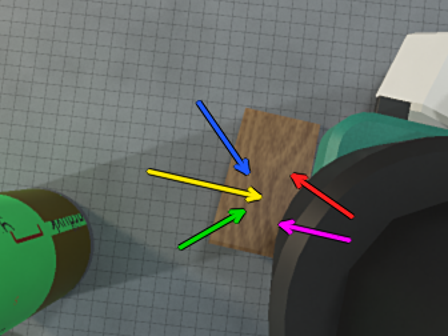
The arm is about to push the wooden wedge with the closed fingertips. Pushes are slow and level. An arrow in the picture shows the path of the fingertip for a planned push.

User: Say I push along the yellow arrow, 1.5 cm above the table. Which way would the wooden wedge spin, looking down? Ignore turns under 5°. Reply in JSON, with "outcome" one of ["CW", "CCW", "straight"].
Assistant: {"outcome": "straight"}

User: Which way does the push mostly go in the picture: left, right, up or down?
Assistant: right
